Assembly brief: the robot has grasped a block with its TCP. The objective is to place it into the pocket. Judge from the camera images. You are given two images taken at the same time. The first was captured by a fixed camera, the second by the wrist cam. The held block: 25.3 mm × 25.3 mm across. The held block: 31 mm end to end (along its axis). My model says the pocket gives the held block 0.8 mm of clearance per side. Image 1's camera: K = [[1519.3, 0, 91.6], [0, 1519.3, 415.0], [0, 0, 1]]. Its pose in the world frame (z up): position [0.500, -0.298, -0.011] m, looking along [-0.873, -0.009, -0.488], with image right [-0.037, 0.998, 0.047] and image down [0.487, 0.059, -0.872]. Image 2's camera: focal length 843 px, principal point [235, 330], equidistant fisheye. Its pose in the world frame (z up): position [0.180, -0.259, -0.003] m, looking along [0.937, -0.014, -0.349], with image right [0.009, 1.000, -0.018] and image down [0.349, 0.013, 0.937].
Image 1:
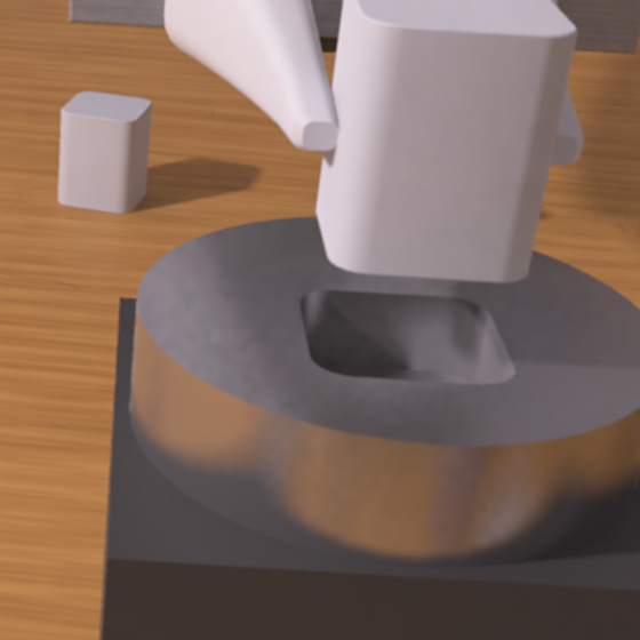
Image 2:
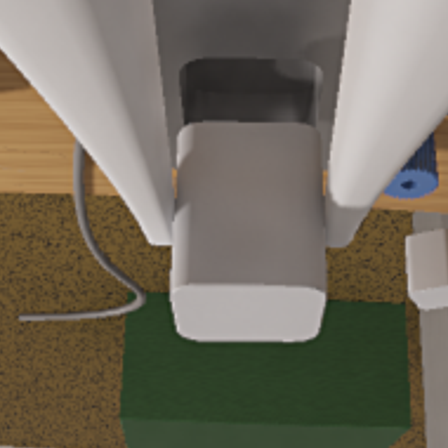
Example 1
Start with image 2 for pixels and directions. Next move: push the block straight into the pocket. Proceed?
Yes. It's lined up and straight, so guide it straight in.
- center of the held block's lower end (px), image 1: [417, 240]
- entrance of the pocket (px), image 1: [403, 334]
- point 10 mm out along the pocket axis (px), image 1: [414, 266]
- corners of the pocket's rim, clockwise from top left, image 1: [296, 288], [483, 298], [522, 386], [313, 374]
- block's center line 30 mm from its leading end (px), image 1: [455, 11]
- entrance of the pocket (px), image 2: [250, 101]
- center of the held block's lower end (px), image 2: [249, 160]
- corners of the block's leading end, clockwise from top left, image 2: [176, 121], [323, 122], [312, 194], [185, 193]
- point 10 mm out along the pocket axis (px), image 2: [250, 144]
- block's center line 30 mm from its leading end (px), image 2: [248, 310]
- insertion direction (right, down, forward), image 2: [0.02, -0.94, 0.35]
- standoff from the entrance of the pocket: 14 mm
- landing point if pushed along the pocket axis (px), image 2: [250, 100]
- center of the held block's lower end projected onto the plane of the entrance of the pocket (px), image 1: [402, 333]

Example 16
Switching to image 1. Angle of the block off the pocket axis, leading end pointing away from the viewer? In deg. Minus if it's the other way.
0
